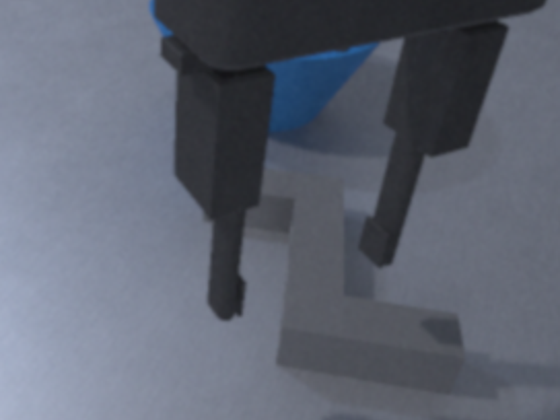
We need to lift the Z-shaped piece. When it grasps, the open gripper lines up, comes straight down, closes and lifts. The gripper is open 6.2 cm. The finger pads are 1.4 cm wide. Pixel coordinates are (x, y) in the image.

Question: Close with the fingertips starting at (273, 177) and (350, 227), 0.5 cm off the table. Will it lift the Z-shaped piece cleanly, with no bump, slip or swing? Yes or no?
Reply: No
